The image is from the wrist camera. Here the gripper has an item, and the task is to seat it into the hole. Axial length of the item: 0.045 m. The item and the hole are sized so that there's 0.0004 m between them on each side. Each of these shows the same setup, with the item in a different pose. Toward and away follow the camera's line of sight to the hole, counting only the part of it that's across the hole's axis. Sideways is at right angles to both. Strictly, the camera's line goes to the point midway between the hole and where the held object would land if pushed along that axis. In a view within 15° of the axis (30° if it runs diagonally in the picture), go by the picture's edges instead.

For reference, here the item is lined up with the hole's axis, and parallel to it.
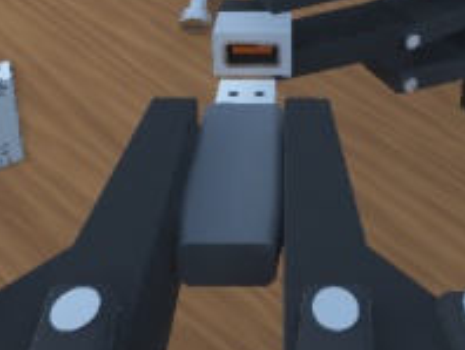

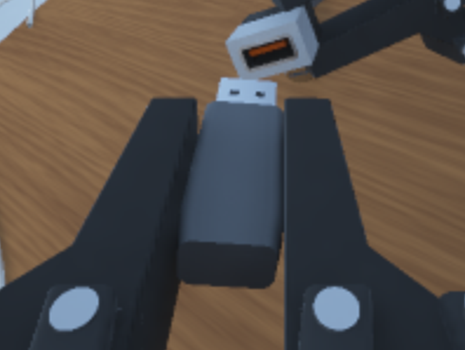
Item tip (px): [248, 88]
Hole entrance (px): [268, 53]
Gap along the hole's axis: 16.9 mm

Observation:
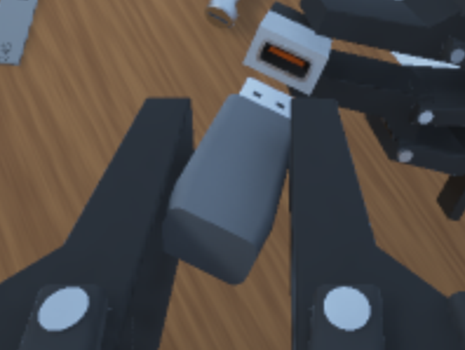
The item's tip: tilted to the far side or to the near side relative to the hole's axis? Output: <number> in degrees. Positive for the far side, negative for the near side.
0
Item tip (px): [269, 96]
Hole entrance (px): [284, 60]
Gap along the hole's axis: 20.0 mm

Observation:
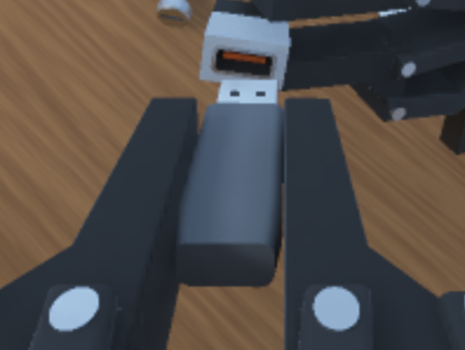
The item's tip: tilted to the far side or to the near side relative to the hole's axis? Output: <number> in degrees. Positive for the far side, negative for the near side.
0
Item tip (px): [250, 88]
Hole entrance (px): [243, 63]
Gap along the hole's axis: 6.2 mm

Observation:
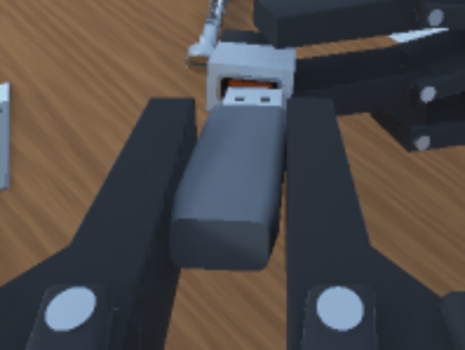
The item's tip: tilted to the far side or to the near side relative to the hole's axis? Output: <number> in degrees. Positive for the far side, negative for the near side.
1
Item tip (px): [255, 97]
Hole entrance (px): [249, 90]
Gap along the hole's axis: 2.8 mm

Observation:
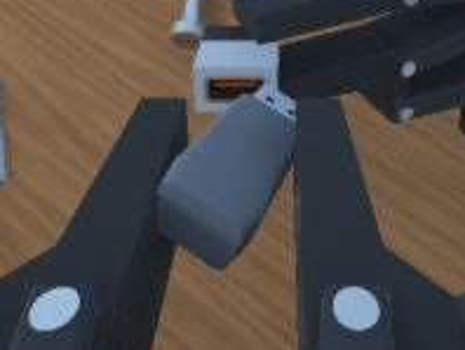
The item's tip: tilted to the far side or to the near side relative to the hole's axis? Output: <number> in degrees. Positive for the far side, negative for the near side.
10
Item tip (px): [283, 105]
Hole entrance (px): [235, 89]
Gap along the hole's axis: 6.5 mm

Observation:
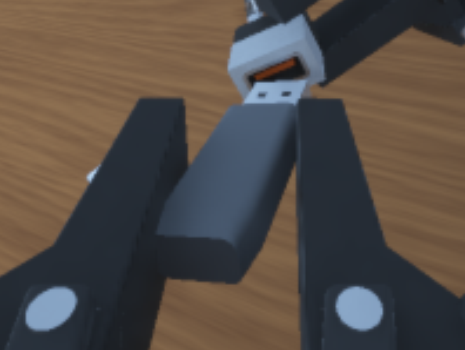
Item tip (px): [283, 90]
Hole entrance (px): [276, 75]
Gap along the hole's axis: 5.5 mm

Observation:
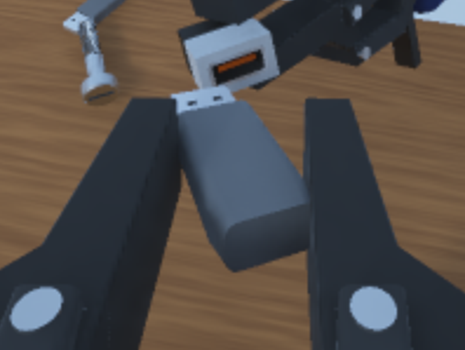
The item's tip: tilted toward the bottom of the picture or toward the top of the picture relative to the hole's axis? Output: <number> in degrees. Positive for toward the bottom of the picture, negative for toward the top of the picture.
0
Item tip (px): [198, 99]
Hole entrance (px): [238, 67]
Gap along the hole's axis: 10.0 mm
